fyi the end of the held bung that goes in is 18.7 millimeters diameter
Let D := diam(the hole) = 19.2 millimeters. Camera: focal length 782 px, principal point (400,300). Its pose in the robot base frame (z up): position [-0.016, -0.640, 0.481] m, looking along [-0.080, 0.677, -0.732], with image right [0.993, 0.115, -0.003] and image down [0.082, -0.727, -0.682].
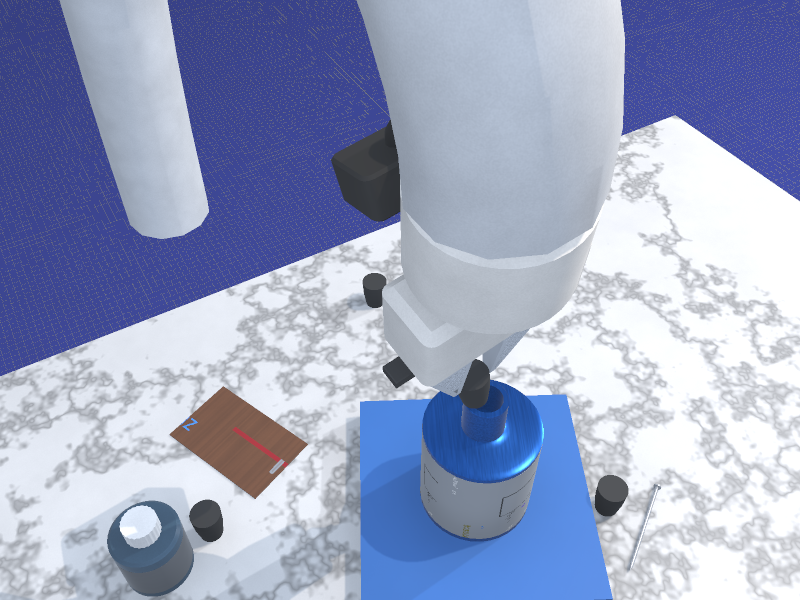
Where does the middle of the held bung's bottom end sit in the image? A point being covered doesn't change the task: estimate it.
(474,396)
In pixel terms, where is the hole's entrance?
(486,398)
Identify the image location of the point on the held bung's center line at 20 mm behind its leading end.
(471,378)
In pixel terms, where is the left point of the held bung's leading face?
(461,395)
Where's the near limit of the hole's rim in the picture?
(484,412)
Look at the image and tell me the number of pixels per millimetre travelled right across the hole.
1.8
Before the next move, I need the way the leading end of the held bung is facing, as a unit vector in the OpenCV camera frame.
[0.15, 0.59, 0.80]
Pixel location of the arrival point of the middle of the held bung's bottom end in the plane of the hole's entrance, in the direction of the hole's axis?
(474,400)
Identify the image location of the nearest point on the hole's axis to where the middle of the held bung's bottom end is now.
(486,394)
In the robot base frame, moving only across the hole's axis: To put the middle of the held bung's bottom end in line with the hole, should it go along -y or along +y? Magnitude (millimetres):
+y, 2 mm
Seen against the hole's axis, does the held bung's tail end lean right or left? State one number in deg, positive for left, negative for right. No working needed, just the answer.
+7
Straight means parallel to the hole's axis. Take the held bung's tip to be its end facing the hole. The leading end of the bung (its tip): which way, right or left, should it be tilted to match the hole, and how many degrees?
Left, 7°
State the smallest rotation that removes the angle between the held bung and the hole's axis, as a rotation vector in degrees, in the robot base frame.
[-8, 8, 0]
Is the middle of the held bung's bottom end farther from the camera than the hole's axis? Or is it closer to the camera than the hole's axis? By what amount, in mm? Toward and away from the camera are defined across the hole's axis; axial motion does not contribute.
Closer, 2 mm
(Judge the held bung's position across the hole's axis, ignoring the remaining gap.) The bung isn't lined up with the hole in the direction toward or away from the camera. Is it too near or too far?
Too near
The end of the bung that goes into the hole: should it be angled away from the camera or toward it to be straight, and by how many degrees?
Toward the camera, 8°
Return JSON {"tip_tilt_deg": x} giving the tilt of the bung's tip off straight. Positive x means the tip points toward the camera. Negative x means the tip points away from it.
{"tip_tilt_deg": -8}
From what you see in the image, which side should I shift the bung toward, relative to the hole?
The right
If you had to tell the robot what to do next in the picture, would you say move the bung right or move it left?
I'd say move it right.
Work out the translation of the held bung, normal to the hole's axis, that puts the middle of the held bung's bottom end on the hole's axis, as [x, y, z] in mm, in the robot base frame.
[6.8, 2.1, 0.0]
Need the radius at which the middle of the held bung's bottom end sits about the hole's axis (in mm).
7 mm
